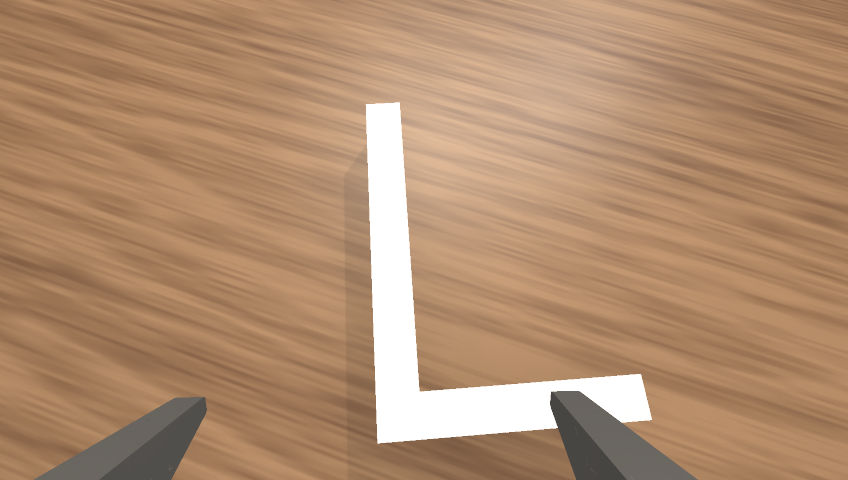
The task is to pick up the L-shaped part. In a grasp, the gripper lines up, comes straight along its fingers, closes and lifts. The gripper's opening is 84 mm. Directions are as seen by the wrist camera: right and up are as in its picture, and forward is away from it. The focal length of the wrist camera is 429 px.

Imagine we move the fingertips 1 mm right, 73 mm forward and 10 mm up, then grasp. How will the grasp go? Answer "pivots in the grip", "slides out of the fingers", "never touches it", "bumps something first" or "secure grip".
secure grip
